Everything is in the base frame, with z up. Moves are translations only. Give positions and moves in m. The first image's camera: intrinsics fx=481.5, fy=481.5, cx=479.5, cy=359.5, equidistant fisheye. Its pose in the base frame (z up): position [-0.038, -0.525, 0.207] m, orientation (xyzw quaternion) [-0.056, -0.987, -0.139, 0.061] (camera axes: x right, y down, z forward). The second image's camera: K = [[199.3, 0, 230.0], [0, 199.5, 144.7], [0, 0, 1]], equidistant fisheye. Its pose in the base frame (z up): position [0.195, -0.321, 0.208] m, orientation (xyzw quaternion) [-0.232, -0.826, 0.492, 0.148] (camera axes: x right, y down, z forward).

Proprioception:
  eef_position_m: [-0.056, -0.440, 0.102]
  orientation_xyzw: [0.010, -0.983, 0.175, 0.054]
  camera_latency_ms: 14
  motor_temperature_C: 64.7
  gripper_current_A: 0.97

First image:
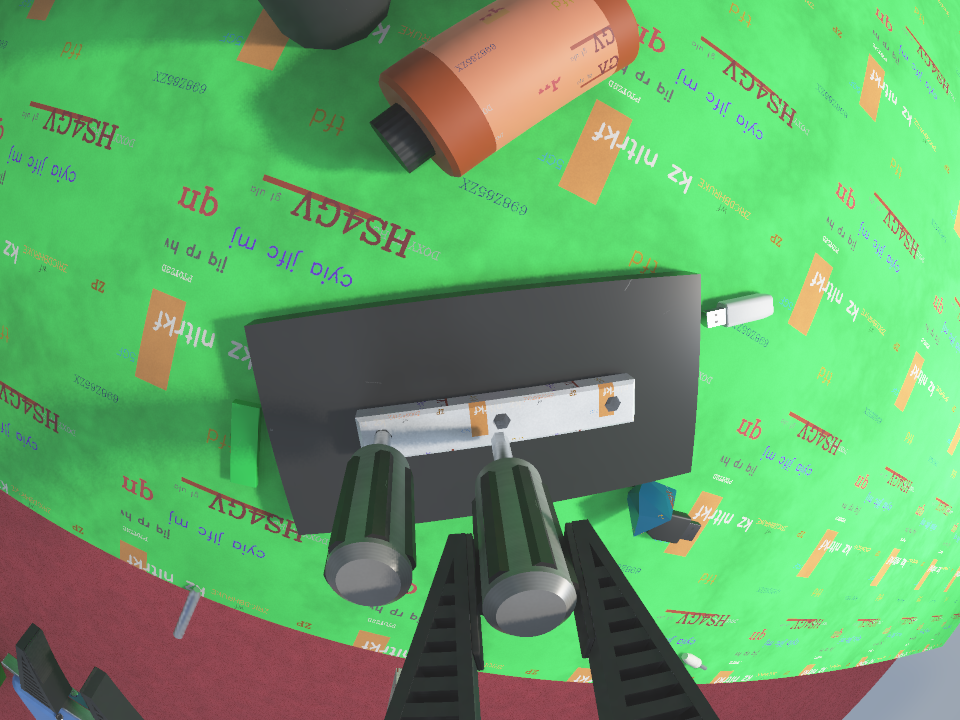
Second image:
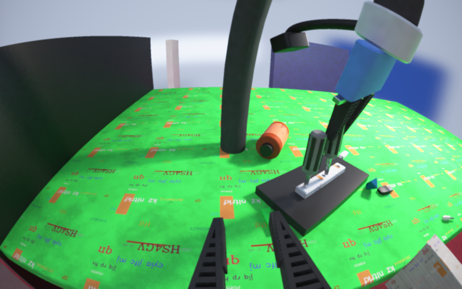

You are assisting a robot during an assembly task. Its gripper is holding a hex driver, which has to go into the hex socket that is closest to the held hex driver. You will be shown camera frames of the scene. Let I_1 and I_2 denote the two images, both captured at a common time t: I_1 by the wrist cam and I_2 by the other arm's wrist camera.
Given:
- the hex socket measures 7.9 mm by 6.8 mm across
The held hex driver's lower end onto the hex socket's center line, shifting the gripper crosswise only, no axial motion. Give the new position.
[-0.058, -0.444, 0.102]
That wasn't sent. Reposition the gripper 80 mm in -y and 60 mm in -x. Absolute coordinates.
[-0.116, -0.520, 0.102]
